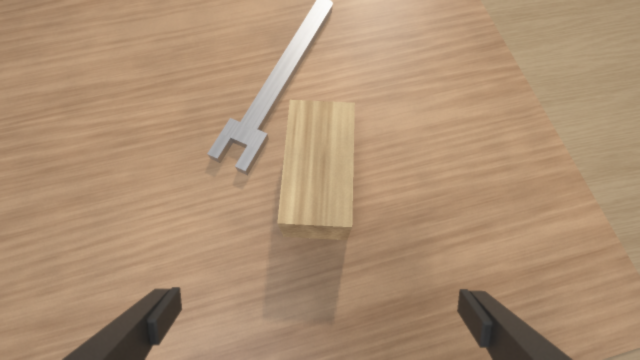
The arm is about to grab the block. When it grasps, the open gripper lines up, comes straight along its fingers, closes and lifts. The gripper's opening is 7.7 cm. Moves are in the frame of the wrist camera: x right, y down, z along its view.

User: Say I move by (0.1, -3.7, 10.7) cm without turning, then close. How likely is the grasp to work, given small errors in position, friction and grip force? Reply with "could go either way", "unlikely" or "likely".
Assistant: could go either way
